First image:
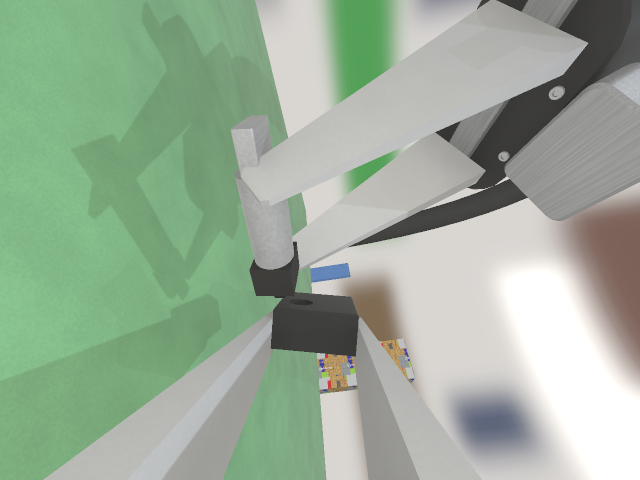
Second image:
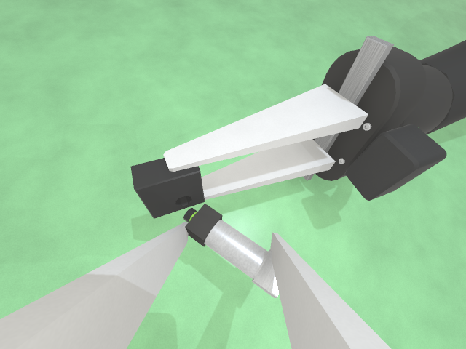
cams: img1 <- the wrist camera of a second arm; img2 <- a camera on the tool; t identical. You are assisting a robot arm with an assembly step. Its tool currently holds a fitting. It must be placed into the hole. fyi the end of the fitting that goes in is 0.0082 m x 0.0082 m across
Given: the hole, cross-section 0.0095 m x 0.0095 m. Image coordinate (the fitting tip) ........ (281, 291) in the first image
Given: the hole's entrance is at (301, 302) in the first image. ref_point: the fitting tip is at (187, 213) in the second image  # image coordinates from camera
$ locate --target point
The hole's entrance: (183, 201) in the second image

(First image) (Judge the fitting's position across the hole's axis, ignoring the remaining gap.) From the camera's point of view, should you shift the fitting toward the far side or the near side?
The near side
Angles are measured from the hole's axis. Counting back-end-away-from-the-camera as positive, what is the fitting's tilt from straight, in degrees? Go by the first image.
-33 degrees
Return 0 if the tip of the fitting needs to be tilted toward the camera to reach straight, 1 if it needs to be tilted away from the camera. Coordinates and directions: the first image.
0
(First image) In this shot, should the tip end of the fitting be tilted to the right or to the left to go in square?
It should be tilted to the left.
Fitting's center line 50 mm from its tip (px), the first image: (261, 180)
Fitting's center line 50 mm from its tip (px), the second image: (255, 261)
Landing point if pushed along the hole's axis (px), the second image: (186, 208)
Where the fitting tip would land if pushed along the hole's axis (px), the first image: (280, 300)
